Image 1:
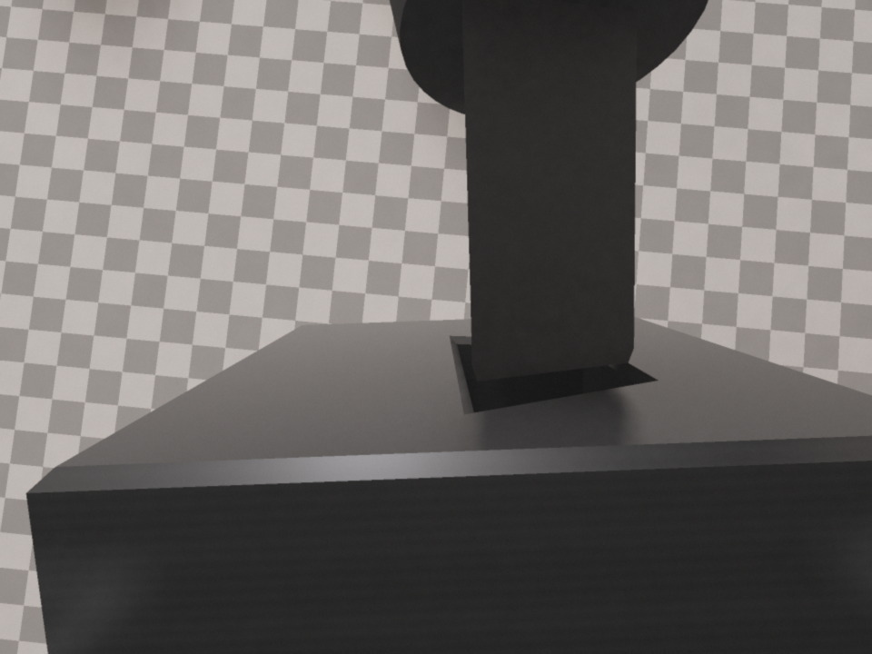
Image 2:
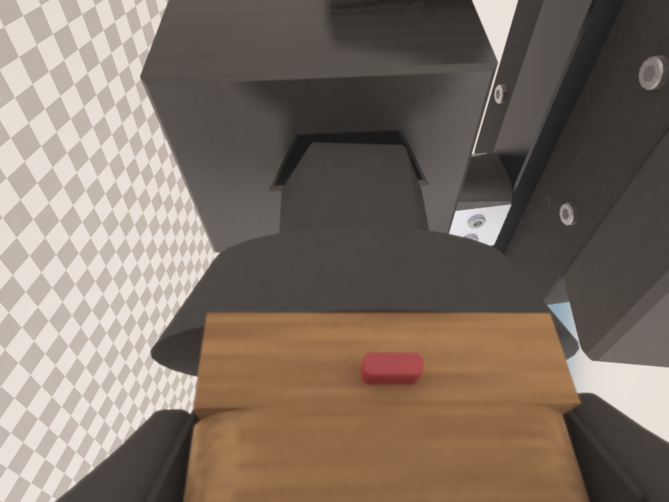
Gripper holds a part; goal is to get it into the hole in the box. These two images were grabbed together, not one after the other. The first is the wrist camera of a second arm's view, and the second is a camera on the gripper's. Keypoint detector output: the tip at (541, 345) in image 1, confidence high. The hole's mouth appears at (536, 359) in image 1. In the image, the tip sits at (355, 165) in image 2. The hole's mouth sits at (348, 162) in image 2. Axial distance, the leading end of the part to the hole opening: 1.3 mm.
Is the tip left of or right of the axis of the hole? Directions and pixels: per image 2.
right
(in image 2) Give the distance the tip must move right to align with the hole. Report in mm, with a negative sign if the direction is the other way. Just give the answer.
-1.0
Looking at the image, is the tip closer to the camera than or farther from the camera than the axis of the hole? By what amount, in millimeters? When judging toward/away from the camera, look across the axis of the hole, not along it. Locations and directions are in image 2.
closer, 0.2 mm
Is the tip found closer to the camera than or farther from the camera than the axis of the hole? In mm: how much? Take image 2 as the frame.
closer, 0.2 mm
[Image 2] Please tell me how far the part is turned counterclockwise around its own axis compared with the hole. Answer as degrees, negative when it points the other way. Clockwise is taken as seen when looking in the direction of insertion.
-5.0
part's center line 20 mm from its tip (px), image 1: (538, 78)
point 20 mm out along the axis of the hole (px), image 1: (532, 100)
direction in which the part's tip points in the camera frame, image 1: [0.04, 0.99, 0.13]
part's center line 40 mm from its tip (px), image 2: (372, 396)
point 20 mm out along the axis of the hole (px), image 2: (354, 255)
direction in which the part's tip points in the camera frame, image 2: [-0.03, -0.81, 0.58]
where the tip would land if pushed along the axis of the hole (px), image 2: (354, 160)
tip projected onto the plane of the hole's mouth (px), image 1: (542, 362)
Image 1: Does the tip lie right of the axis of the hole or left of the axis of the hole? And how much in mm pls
right, 0.5 mm
